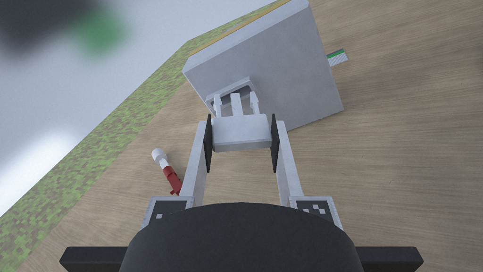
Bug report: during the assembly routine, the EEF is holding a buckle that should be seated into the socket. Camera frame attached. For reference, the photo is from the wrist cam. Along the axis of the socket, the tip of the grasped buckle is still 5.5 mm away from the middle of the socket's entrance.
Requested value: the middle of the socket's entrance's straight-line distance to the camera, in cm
18.5 cm

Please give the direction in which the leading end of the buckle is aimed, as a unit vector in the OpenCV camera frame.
[-0.12, -0.74, 0.66]

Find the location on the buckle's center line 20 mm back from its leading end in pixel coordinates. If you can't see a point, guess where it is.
x=238, y=114

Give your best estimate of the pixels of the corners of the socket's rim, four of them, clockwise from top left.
x=209, y=102, x=248, y=84, x=252, y=92, x=214, y=109

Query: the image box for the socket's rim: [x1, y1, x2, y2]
[209, 84, 252, 109]

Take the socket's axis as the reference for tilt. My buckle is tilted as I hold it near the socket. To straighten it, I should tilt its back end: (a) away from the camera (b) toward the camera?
b

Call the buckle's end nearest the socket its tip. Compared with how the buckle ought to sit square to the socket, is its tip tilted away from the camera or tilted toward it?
Toward it

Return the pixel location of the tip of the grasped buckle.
x=234, y=95

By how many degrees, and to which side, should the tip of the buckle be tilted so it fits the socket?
10° to the right

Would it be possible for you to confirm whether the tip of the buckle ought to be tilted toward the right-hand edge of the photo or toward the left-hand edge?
It ought to be tilted toward the right-hand edge.

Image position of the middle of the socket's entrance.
x=230, y=97

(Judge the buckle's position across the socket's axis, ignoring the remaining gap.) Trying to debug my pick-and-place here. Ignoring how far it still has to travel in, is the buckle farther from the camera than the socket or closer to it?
Closer

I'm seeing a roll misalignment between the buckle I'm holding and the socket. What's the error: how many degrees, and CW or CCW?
28° CW

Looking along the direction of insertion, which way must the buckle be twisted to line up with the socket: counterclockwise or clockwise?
counterclockwise

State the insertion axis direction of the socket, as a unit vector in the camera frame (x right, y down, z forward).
[0.04, -0.63, 0.78]

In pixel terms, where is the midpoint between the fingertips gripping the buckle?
x=241, y=129

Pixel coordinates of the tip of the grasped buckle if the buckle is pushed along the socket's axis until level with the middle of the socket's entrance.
x=235, y=92

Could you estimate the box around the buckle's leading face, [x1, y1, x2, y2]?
[214, 91, 254, 100]
